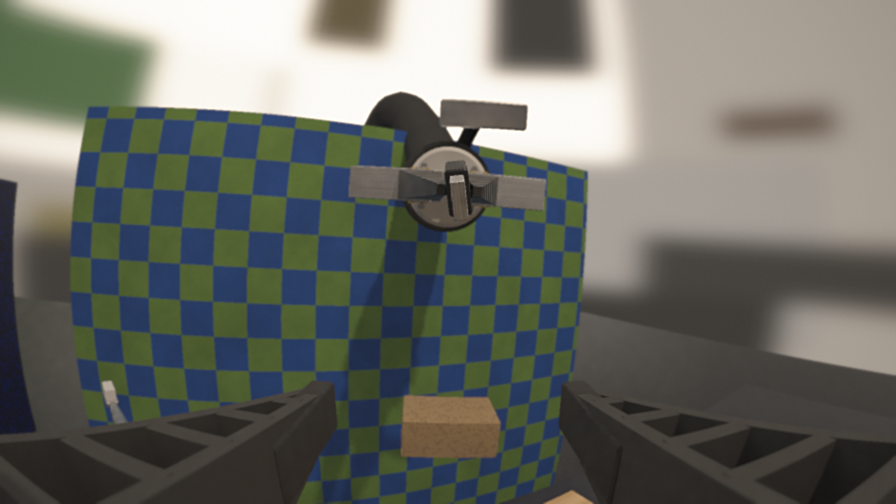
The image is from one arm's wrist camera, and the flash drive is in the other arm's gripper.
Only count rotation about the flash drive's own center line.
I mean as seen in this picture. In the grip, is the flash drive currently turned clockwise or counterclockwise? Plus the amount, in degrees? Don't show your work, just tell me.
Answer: counterclockwise, 11 degrees
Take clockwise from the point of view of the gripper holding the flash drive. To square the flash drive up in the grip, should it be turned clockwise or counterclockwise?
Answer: counterclockwise
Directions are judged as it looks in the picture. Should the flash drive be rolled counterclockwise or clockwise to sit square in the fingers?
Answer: clockwise
